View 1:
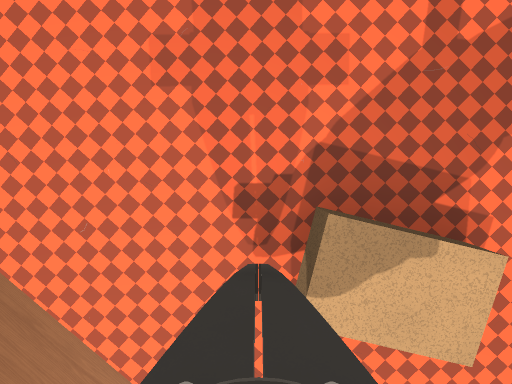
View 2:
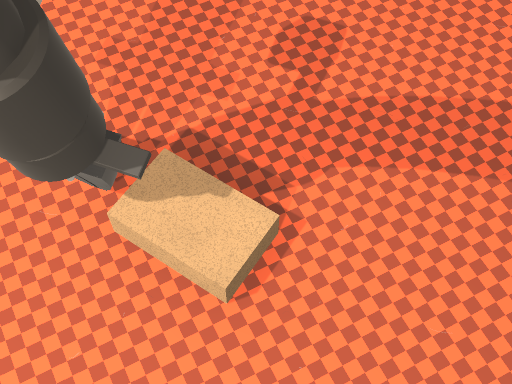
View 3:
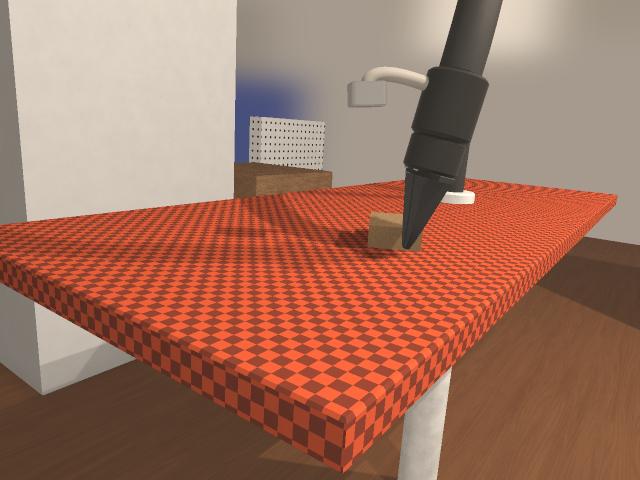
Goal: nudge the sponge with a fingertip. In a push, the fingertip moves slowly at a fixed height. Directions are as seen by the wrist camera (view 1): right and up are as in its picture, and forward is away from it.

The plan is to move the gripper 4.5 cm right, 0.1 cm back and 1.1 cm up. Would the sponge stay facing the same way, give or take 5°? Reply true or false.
false
